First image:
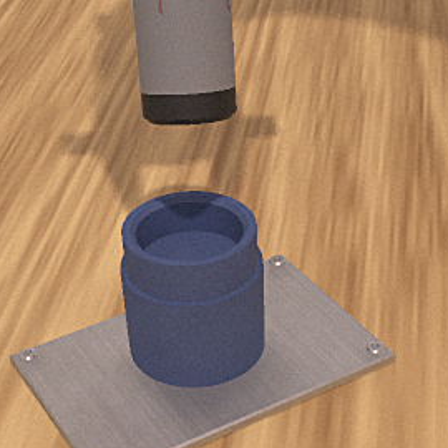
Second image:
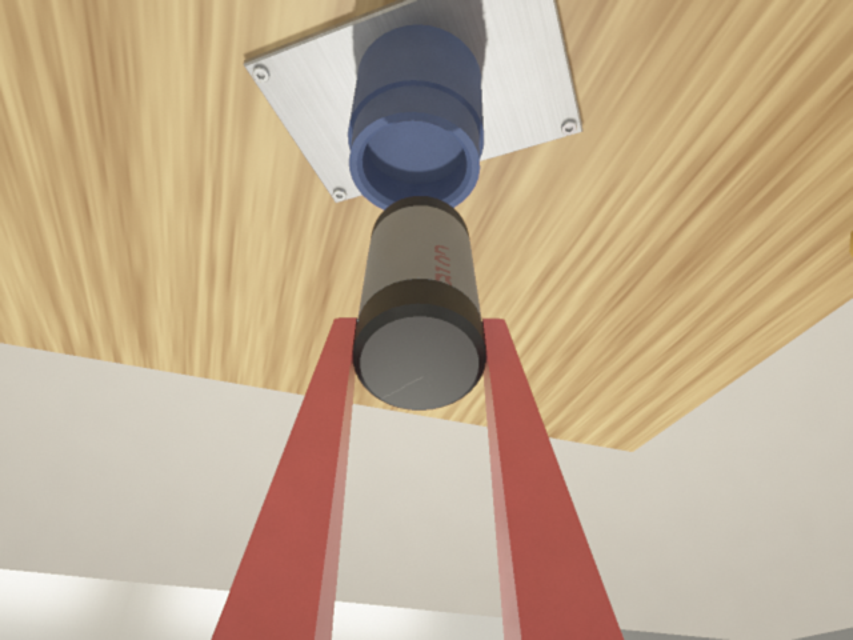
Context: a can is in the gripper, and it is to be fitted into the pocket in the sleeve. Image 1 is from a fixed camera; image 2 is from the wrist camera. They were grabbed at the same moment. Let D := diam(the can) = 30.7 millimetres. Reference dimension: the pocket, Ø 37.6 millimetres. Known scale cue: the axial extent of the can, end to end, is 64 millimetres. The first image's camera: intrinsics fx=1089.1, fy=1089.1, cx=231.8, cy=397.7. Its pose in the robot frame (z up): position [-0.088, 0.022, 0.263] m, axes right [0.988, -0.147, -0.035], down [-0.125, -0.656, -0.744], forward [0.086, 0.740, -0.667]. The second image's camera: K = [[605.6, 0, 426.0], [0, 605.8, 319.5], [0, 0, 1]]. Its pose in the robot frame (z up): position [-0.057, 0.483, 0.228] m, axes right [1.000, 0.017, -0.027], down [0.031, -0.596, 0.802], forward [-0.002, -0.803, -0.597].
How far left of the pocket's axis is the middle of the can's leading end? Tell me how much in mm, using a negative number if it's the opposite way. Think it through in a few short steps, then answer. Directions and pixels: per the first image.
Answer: Leading end at [190, 119], pocket at [188, 226]
Gap along the axis ≈ 38.3 mm
Pushed straight in, it lands at [196, 219]
Its miss has a component of 8.5 px right
Scale that way ≈ 2.89 px/mm
Offset = 8.5 / 2.89 = 2.9 mm
Answer: -2.9

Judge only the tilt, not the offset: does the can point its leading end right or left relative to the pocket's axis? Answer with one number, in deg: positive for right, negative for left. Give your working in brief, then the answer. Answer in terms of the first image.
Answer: Leading end at [190, 119]
30 mm back along its center line: [183, 21]
If it were straight, that would be at [184, 29]
The difference has a component of 0.2 px left
At about 3.22 px/mm, that's 0.2 / 3.22 = 0.1 mm
Its back end leans asin(0.1 / 30) = 0° that way
Answer: 0

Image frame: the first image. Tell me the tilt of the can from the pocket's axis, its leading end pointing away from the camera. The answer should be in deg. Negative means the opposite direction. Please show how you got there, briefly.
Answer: If it were straight, the can would be seen about 63° from end-on
It's seen about 82° from end-on
Its back end leans 82 - 63 = 19° away from the camera, so its leading end points towards the camera
Answer: -19

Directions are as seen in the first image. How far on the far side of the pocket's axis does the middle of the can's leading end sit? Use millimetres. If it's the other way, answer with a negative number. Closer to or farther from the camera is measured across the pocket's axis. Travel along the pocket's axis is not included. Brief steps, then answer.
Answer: The first image: leading end at [190, 119], pocket at [188, 226]
The second image: leading end at [420, 239], pocket at [414, 169]
Let g be the gap along the axis, d the offset away from the first image's camera, and s the offset to the right in the first image
s ≈ 2.9 mm
In the first image it looks 34.4 mm out along the axis: 0.84 g + 0.54 d = 34.4
In the second image it looks 21.2 mm out along the axis: 0.64 g - 0.77 d + 0.03 s = 21.2
Solving: g = 38.2 mm, d = 4.3 mm
Answer: 4.3

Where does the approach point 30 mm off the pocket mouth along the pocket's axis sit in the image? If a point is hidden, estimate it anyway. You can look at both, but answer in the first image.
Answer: [183, 148]

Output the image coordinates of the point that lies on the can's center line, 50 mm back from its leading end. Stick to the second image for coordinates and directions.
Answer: [419, 330]

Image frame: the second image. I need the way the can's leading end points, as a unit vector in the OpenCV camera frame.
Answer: [-0.01, -0.56, 0.83]

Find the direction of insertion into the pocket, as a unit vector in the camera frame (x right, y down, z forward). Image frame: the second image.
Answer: [0.03, -0.80, 0.60]

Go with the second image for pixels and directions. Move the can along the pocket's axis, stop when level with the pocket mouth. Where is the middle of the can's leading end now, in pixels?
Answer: [423, 160]

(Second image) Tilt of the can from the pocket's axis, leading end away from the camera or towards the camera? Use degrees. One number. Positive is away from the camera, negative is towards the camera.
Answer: 20

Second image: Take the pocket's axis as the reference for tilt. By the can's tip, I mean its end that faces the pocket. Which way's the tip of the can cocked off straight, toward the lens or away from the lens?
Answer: Away
